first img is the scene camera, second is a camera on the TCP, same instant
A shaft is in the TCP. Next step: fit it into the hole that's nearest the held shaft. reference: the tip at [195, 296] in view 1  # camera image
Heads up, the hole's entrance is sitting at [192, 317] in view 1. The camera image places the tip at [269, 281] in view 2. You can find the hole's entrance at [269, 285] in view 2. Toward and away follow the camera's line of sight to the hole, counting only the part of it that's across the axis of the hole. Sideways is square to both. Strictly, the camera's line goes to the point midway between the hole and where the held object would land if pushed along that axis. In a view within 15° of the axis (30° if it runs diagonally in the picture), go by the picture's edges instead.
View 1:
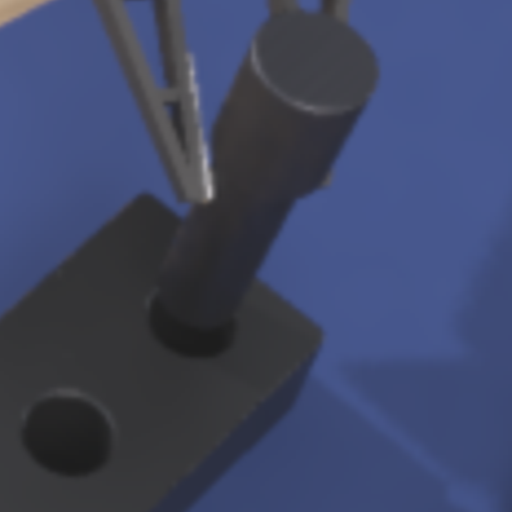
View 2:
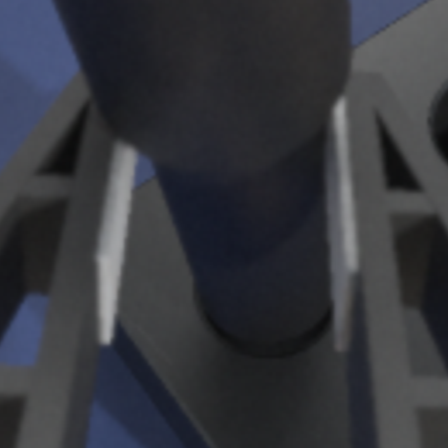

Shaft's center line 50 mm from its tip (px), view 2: [215, 35]
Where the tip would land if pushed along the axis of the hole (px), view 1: [190, 310]
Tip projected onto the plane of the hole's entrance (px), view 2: [269, 297]
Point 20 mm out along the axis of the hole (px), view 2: [268, 212]

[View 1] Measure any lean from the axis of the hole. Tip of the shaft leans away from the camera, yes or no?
No

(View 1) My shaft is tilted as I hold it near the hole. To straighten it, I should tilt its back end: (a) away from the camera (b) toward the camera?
b
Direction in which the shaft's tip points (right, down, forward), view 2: [0.03, 0.45, 0.89]
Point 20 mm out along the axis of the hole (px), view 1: [213, 260]
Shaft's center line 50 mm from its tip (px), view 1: [273, 142]

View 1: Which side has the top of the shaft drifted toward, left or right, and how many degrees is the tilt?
Right, 4°

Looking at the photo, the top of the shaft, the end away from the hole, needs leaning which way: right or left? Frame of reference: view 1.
left

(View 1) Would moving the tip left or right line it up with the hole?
Right

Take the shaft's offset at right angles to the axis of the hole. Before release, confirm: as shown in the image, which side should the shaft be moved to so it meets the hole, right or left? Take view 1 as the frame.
Right
